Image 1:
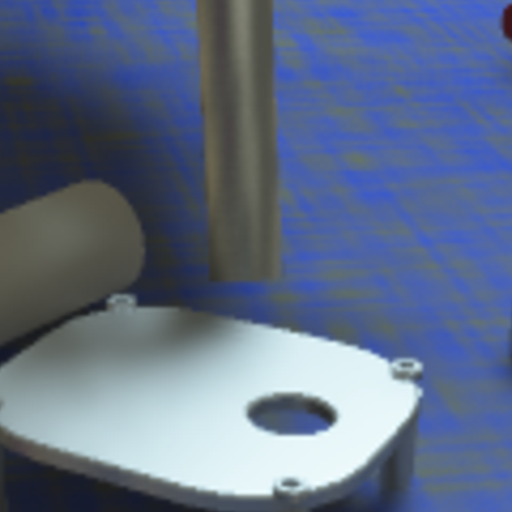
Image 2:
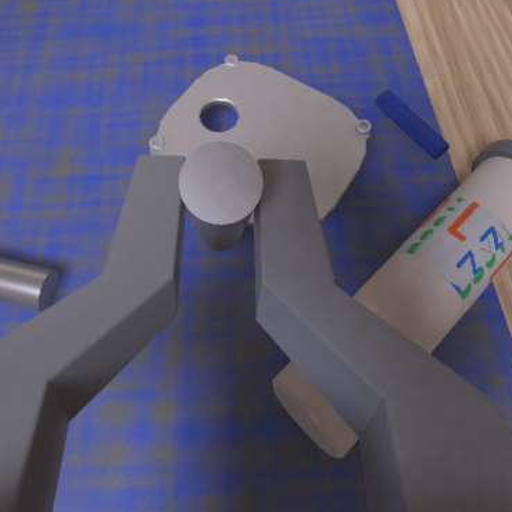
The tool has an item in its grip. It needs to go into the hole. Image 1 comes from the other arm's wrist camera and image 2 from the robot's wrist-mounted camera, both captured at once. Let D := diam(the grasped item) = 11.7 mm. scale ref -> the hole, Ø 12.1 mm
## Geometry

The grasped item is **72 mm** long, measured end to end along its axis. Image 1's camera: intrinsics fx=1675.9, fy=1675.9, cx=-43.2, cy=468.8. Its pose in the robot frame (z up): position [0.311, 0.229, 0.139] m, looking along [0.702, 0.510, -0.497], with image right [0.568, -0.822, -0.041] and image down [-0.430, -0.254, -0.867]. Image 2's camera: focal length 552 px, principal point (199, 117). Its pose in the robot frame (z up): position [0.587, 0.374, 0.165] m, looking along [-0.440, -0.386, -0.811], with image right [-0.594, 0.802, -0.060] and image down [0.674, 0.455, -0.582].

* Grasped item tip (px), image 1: (246, 278)
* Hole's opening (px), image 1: (291, 413)
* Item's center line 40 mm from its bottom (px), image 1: (235, 21)
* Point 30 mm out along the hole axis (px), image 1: (304, 213)
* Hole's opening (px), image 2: (219, 114)
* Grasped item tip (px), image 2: (219, 228)
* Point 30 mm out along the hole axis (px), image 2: (215, 48)
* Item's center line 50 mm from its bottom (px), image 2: (220, 203)
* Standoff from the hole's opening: 0.4 cm
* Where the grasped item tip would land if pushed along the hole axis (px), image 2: (219, 234)
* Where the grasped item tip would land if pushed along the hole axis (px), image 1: (245, 298)
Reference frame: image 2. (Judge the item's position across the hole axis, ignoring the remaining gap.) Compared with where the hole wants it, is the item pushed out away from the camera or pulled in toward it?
Pulled in
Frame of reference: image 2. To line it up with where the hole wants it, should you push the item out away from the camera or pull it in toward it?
Push out
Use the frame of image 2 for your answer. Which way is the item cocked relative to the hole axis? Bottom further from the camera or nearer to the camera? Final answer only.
Further
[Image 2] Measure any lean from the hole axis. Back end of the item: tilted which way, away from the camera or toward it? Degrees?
Toward the camera, 19°
